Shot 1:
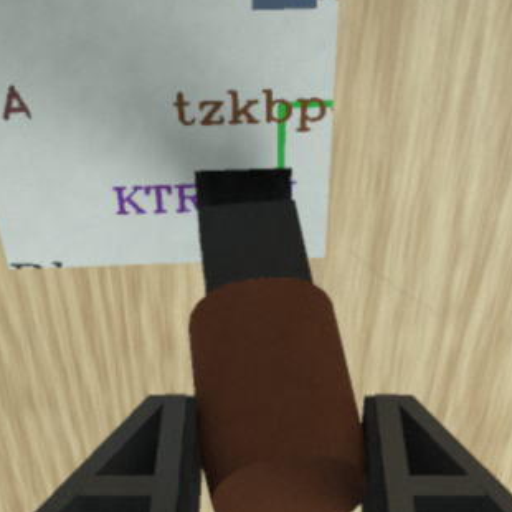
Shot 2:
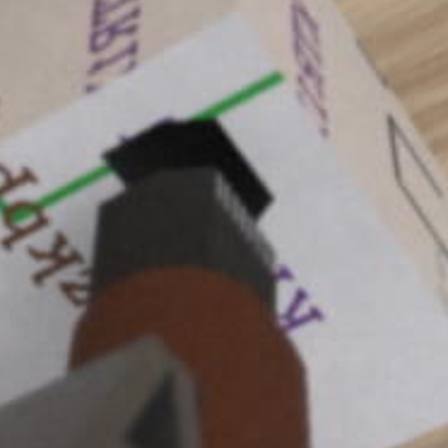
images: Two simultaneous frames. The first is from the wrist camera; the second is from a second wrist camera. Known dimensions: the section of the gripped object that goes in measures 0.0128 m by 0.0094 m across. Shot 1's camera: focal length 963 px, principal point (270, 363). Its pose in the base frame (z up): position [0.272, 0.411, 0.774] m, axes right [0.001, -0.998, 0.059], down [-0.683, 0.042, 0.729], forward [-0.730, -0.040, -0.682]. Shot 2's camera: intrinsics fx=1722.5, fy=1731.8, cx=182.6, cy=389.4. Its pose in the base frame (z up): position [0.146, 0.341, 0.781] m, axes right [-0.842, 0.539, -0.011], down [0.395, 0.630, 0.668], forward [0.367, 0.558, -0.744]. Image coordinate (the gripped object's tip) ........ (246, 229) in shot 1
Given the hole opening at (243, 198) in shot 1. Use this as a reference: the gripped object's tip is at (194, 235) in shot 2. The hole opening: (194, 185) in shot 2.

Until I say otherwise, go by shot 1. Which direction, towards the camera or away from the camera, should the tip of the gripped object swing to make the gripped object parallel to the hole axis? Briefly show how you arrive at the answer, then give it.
If it were straight, the gripped object would be seen about 39° from end-on
It's seen about 41° from end-on
Its tail end leans 41 - 39 = 2° away from the camera, so its tip points towards the camera
Answer: away
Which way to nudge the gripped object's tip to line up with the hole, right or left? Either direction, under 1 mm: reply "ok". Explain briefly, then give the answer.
Tip at (246, 229), hole at (243, 198)
Gap along the axis ≈ 6.8 mm
Pushed straight in, it lands at (244, 198)
Its miss has a component of 0.5 px right
Scale that way ≈ 7.24 px/mm
Offset = 0.5 / 7.24 = 0.1 mm
Answer: ok
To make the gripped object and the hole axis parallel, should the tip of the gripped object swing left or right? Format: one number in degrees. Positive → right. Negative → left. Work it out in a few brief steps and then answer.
Tip at (246, 229)
30 mm back along its center line: (274, 403)
If it were straight, that would be at (257, 399)
The difference has a component of 17.1 px right
At about 8.89 px/mm, that's 17.1 / 8.89 = 1.9 mm
Its tail end leans asin(1.9 / 30) = 4° that way, so its tip points left
Answer: 4
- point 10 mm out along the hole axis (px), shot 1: (246, 245)
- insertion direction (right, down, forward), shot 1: [-0.06, -0.73, 0.68]
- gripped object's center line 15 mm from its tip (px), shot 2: (190, 350)
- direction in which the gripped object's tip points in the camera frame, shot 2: [0.02, -0.61, 0.79]
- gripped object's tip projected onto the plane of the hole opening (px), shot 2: (194, 184)
